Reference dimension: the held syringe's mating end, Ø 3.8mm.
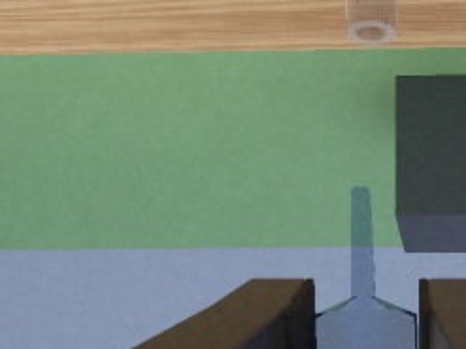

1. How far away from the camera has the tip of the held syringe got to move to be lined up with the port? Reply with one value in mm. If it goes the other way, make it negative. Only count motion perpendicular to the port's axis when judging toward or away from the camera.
-3
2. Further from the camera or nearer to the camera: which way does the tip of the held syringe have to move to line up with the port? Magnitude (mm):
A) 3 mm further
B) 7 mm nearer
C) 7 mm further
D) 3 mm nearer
D
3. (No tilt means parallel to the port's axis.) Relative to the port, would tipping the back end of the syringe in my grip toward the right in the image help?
No
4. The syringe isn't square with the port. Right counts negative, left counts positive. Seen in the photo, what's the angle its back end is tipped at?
-2°
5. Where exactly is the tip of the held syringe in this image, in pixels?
(360, 189)
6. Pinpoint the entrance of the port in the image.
(370, 33)
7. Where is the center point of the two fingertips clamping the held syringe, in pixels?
(367, 338)
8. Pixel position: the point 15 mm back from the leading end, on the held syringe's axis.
(362, 284)
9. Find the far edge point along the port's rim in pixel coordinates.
(370, 40)
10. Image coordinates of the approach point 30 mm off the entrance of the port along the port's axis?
(369, 219)
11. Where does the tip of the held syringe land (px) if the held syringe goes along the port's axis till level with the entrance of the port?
(362, 42)
